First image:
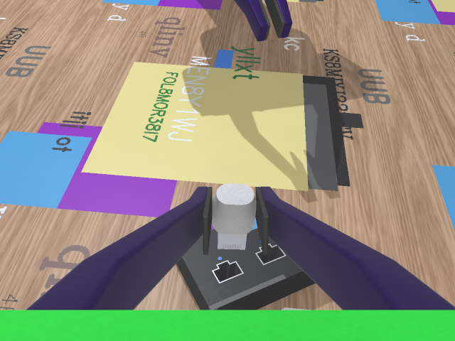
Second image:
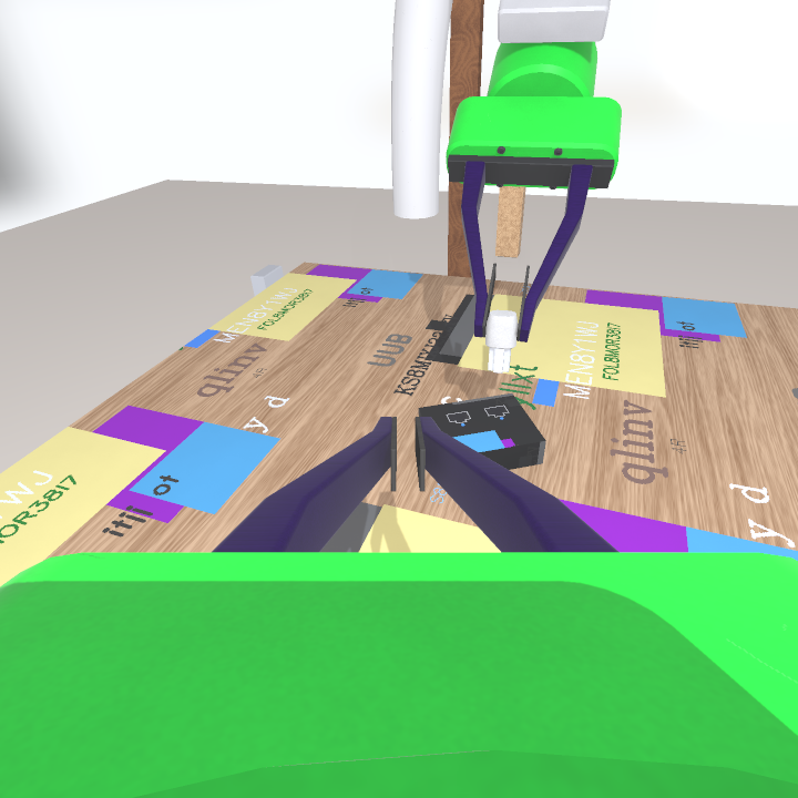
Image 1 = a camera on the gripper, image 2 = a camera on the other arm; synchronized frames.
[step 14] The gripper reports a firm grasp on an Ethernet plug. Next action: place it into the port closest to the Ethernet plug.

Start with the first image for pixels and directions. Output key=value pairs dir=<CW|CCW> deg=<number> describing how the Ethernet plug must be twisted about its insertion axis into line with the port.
dir=CCW deg=27
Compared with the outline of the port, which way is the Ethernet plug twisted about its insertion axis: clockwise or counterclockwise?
It's twisted clockwise.
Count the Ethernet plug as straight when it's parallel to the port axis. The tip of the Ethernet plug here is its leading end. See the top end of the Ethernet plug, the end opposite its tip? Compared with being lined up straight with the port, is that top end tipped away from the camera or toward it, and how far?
Toward the camera, 6 degrees.
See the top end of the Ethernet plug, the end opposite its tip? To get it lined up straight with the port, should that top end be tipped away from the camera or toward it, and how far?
Away from the camera, 6 degrees.
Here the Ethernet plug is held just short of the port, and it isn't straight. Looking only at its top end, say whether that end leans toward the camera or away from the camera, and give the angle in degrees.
Toward the camera, 6°
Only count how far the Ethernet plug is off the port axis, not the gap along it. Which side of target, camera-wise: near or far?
Near.
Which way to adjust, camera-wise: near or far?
Far.
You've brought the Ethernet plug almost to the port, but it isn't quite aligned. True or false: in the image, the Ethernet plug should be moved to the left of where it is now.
True
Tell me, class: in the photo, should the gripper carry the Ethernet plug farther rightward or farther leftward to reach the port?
It should carry it farther leftward.
